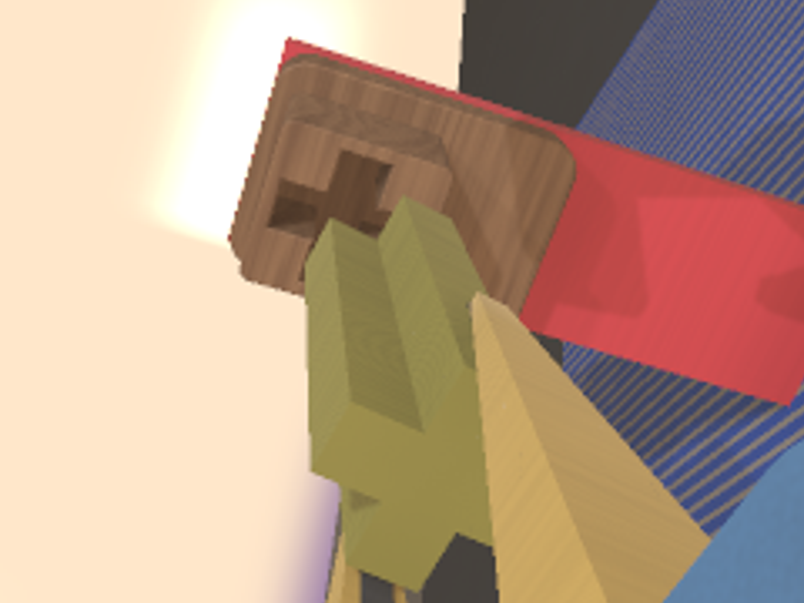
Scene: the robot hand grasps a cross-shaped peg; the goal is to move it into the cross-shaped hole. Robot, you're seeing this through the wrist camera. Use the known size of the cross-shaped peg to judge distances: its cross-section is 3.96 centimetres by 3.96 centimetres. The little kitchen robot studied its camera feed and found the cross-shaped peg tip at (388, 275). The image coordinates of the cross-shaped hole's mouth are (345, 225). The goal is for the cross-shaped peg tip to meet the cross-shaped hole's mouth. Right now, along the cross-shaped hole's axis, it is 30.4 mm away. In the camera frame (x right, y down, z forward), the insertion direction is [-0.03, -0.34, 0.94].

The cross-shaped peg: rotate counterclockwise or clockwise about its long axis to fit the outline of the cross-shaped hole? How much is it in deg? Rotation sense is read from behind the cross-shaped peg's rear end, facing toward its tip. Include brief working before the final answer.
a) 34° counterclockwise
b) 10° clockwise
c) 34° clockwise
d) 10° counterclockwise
Across its tip, its midline runs from (317, 241) to (456, 307)
Matched to the cross-shaped hole, that would run from (311, 253) to (462, 295)
So it's rolled about 10° clockwise
=> d

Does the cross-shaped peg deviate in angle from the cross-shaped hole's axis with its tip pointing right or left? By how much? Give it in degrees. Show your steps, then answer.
Tip at (388, 275)
50 mm back along its center line: (410, 365)
If it were straight, that would be at (395, 371)
The difference has a component of 15.5 px right
At about 4.98 px/mm, that's 15.5 / 4.98 = 3.1 mm
Its rear end leans asin(3.1 / 50) = 4° that way, so its tip points left
=> left, 4°

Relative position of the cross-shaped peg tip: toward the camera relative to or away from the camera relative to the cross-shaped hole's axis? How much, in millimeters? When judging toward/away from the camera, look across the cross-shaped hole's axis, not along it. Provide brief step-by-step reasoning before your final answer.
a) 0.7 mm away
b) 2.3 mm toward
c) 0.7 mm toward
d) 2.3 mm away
Tip at (388, 275), cross-shaped hole at (345, 225)
Gap along the axis ≈ 30.4 mm
Pushed straight in, it lands at (385, 232)
Its miss has a component of 7.7 px away from the camera
Scale that way ≈ 3.39 px/mm
Offset = 7.7 / 3.39 = 2.3 mm
=> d
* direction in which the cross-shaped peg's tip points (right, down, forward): [-0.10, -0.32, 0.94]
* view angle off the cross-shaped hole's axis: 20°
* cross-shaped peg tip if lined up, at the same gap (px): (343, 267)
